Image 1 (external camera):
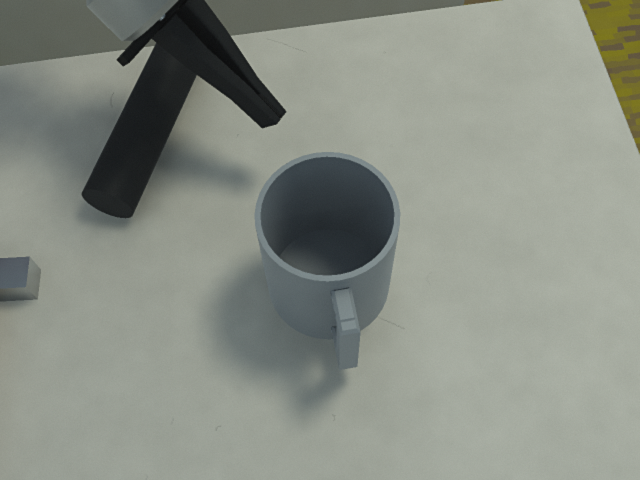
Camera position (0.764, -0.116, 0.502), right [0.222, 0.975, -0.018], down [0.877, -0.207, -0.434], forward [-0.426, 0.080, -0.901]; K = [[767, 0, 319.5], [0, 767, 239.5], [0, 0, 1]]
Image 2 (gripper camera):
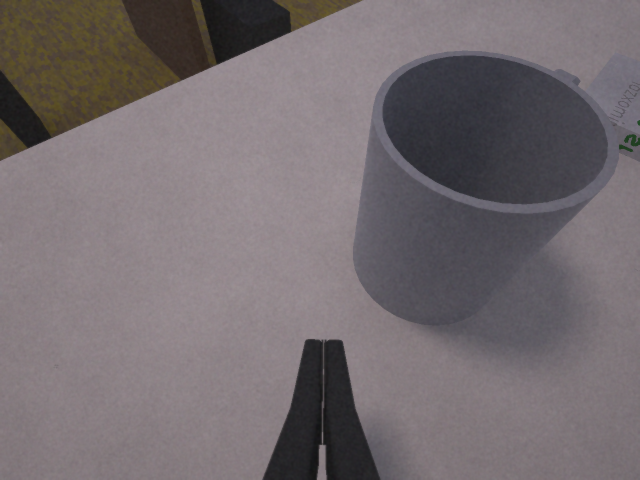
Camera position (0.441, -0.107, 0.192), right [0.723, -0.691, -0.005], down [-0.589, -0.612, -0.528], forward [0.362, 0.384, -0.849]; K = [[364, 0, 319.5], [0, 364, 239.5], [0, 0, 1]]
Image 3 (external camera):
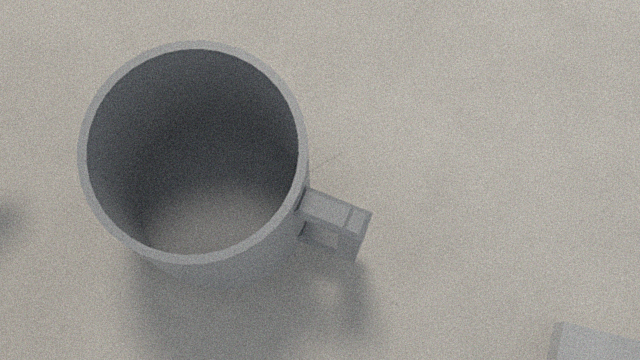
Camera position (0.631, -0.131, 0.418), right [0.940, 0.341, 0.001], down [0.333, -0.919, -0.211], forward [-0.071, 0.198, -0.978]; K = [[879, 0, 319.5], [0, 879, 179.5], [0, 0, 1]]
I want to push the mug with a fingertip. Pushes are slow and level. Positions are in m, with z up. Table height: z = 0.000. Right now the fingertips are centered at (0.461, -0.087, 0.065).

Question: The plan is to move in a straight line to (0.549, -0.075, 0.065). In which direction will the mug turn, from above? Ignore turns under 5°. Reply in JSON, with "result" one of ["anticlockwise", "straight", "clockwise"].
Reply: {"result": "straight"}

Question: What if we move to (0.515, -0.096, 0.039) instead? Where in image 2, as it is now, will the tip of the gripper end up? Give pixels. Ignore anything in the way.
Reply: (425, 308)

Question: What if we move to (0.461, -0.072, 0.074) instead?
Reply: (292, 327)

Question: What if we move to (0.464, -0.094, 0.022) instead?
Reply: (339, 397)

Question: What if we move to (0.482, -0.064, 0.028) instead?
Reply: (321, 316)

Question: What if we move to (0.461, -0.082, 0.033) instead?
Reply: (315, 376)

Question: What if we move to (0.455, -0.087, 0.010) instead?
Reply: (313, 403)

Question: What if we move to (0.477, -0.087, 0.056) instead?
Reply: (354, 341)
